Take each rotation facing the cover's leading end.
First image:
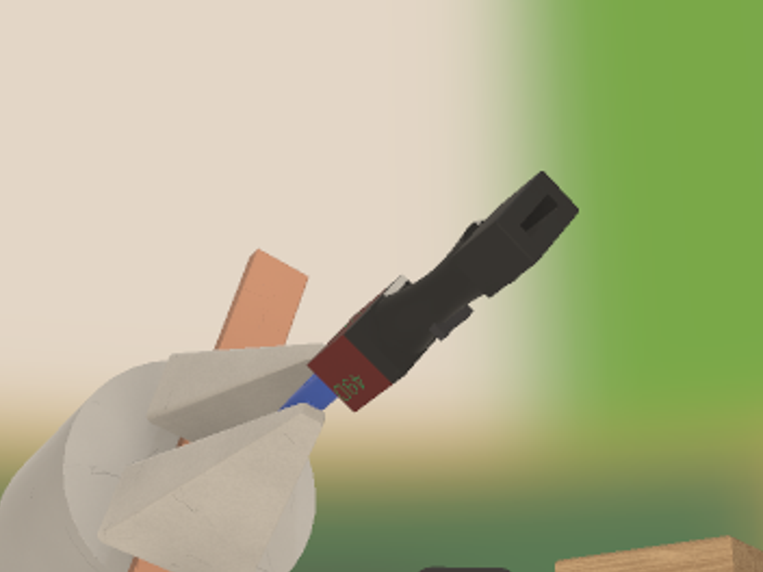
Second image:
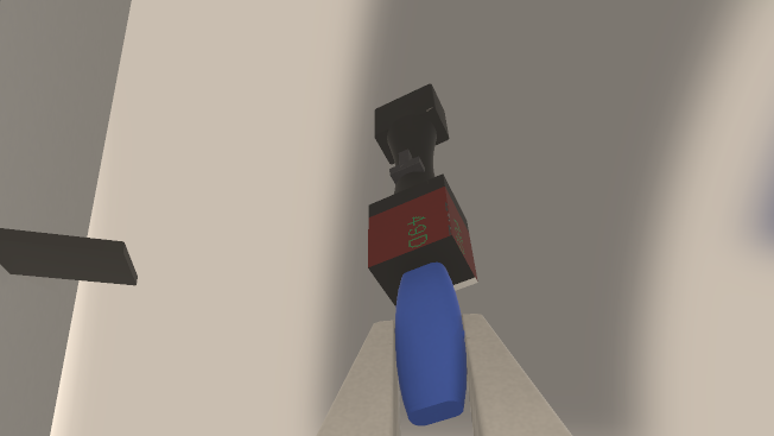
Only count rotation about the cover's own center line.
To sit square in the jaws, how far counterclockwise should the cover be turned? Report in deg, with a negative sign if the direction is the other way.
21
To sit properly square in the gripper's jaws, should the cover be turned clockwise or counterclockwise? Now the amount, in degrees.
counterclockwise, 21°
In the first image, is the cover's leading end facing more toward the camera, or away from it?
toward
